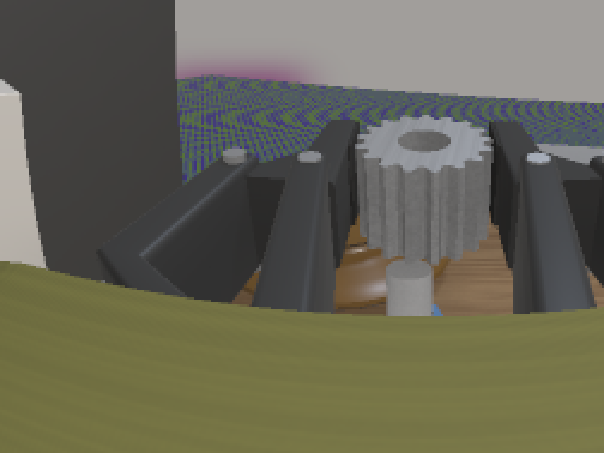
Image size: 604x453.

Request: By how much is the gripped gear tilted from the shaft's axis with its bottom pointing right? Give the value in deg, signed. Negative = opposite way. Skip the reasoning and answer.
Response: 0
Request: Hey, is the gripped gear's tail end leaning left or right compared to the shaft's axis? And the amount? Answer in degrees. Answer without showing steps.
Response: 0°
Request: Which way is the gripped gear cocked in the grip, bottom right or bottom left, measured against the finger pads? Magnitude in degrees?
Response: 0°
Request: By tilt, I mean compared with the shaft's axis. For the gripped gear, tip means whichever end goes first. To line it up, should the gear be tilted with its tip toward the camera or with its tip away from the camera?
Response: Tilt it 10° with its tip toward the camera.
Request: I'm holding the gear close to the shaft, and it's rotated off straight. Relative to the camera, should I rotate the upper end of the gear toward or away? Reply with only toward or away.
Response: away
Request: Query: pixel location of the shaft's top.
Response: (409,269)
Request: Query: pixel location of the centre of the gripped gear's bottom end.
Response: (424,227)
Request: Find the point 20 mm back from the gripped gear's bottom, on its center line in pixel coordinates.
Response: (424,154)
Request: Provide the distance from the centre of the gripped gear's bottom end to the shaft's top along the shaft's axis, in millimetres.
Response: 13 mm
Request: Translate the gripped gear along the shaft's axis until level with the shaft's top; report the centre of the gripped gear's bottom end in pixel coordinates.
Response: (423,272)
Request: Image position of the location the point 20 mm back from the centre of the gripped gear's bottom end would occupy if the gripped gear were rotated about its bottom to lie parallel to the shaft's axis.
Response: (424,149)
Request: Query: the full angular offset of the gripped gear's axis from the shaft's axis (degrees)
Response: 10°
